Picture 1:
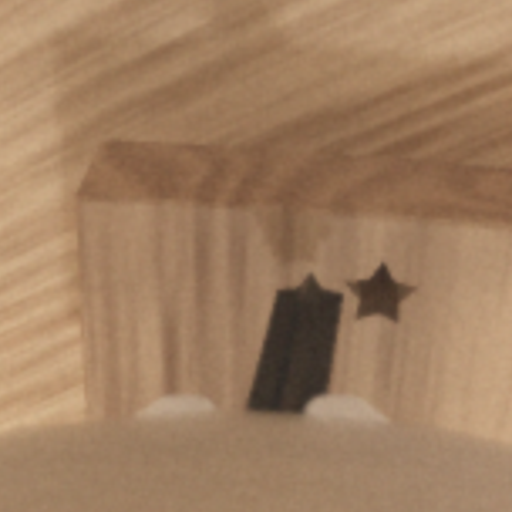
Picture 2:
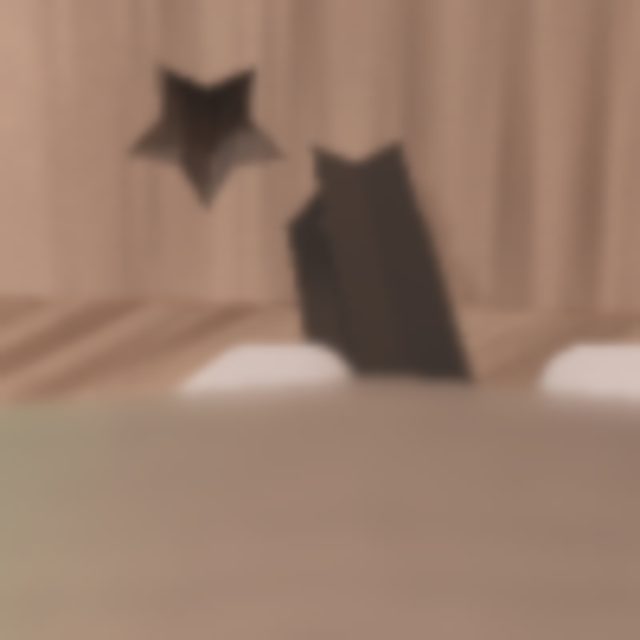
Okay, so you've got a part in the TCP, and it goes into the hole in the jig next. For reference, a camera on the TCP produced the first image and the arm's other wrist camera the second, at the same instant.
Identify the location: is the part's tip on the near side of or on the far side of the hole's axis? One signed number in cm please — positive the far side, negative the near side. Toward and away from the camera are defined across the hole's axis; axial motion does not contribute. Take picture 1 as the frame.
-0.20

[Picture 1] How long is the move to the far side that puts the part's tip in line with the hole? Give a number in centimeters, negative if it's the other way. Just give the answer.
0.20

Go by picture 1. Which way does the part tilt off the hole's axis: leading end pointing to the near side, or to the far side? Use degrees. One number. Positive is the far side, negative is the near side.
0

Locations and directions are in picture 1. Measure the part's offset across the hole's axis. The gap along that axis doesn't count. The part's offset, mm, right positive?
-7.8 mm

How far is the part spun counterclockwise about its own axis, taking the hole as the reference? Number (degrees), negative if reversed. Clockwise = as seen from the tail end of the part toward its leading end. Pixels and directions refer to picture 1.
3

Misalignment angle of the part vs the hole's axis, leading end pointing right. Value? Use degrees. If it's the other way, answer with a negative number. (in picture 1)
4

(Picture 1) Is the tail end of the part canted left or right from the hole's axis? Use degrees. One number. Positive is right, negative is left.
-4
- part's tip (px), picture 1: [310, 300]
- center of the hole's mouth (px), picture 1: [380, 295]
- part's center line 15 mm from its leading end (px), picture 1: [295, 372]
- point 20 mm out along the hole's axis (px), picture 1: [381, 391]
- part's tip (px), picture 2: [356, 198]
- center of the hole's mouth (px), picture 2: [206, 130]
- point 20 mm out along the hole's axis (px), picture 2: [190, 275]
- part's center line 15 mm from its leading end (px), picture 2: [382, 313]
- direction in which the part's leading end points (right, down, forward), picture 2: [-0.13, -0.48, 0.87]
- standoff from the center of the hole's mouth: 0.52 cm
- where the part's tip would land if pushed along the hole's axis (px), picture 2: [355, 163]
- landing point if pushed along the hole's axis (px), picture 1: [312, 277]

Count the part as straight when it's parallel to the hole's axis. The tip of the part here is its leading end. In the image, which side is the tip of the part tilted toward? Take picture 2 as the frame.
Left

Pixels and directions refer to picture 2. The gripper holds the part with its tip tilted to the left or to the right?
The tip is tilted to the left.
